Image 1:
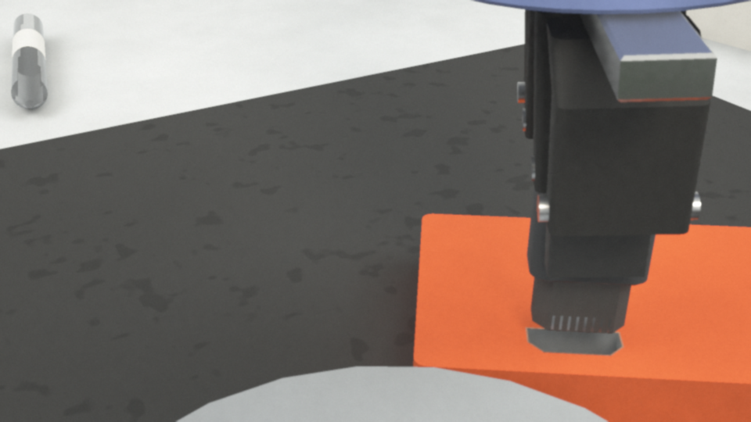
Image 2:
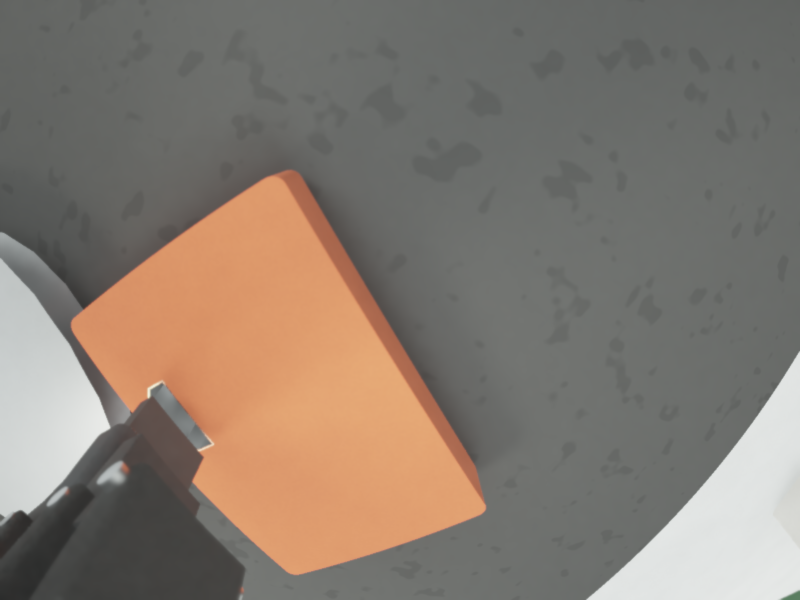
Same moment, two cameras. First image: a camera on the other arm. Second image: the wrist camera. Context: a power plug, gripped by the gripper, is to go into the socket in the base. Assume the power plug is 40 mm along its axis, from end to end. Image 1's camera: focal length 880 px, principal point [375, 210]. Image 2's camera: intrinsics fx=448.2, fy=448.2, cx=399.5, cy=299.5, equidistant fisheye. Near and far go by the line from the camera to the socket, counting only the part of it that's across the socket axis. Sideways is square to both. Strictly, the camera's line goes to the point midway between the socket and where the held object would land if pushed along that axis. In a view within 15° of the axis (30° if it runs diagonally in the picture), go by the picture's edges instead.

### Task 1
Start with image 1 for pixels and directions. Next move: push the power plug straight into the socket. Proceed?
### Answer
Yes. It's lined up and straight, so guide it straight in.
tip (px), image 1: [577, 322]
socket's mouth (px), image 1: [574, 341]
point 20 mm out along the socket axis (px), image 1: [586, 262]
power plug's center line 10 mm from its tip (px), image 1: [583, 282]
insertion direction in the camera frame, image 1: [-0.01, 0.88, 0.48]
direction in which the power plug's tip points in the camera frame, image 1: [-0.01, 0.88, 0.48]
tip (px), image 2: [168, 431]
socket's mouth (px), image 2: [176, 419]
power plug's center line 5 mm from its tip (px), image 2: [160, 444]
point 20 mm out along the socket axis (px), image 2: [143, 473]
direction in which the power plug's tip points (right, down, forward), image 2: [-0.03, -0.35, 0.94]
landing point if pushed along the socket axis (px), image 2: [176, 419]
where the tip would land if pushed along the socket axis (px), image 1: [574, 341]

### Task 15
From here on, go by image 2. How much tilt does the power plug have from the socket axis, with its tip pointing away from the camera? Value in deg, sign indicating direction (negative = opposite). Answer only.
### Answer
0
